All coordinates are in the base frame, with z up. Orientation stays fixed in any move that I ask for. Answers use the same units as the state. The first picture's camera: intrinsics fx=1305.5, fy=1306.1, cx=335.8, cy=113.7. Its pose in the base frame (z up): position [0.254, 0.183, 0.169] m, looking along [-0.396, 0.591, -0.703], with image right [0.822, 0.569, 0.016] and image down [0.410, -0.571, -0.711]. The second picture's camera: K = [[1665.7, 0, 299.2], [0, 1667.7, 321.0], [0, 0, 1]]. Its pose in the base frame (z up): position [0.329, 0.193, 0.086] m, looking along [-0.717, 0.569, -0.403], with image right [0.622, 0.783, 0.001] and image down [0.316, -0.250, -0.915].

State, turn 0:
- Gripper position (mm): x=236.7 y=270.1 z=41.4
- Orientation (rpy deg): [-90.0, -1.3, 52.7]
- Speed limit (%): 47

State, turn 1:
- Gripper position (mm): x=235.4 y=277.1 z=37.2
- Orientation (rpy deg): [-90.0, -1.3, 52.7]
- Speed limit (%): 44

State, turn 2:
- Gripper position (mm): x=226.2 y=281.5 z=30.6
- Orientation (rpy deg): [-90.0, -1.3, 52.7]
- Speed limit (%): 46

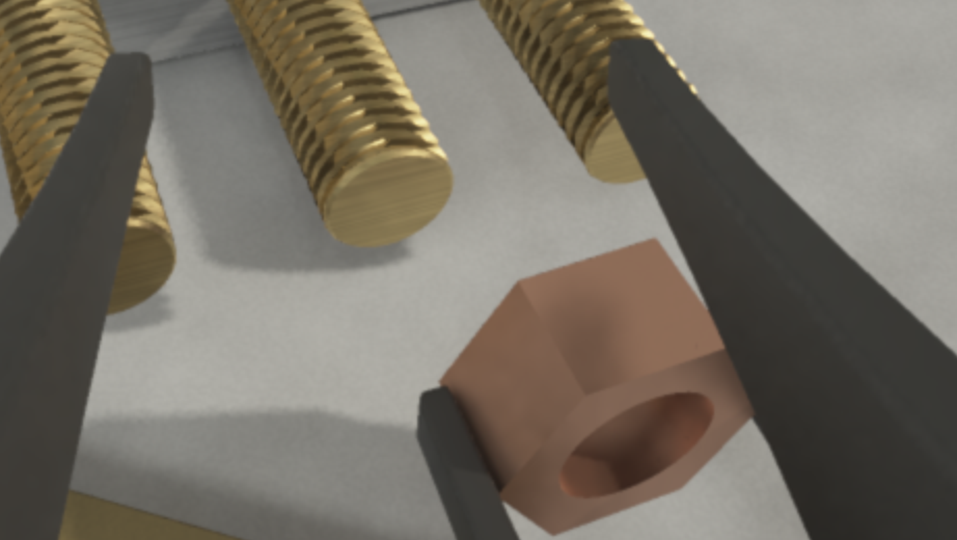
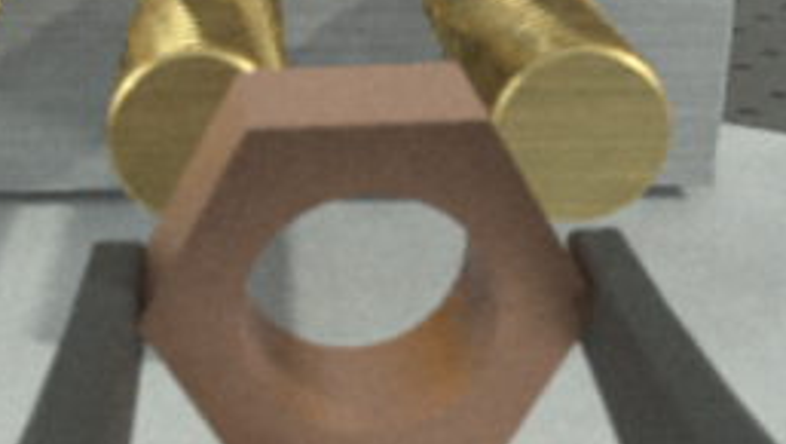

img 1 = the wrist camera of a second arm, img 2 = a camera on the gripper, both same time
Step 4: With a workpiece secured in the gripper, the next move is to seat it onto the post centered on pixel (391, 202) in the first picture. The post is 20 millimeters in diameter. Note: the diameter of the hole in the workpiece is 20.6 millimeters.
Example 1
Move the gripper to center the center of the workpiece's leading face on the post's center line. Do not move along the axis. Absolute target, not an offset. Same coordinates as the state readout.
x=217.8 y=270.2 z=31.3
